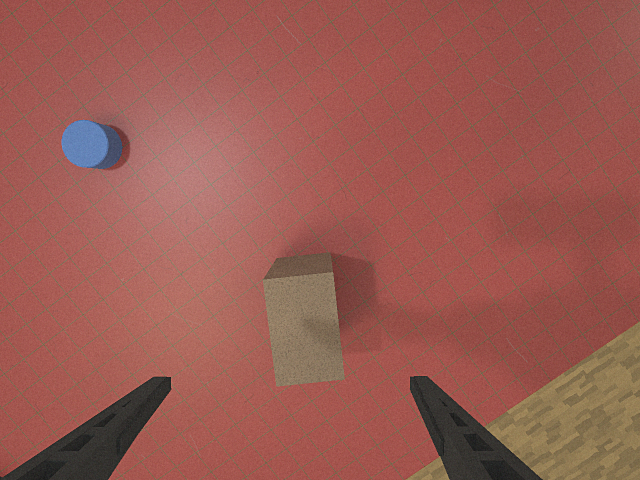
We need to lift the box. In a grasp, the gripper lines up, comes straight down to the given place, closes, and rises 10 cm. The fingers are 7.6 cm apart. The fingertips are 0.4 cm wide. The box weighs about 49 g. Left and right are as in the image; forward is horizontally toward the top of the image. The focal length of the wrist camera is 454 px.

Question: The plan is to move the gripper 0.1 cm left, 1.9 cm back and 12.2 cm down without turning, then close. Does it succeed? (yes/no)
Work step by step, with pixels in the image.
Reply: Open fingertips: (238, 326) and (366, 326)
Their height above the table: 6.8 cm
Way in: clear.
The fingers overlap it by 1.2 cm from their tips.
Width at the pads: 4.0 cm
Once gripped, the pads press on it about 5° from head-on.
Weight: about 49 g
Center of mass: (306, 311), 0.2 cm horizontally from the middle of where it's gripped
The pads can hold that.
Answer: yes

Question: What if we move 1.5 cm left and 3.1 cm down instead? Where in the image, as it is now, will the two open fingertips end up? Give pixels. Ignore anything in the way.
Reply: (158, 349) and (355, 349)

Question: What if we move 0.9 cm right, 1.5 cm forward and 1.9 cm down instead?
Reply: (213, 320) and (427, 319)

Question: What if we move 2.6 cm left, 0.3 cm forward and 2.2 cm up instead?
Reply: (50, 407) and (331, 407)

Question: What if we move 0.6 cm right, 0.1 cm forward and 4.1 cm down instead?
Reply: (219, 338) and (405, 338)
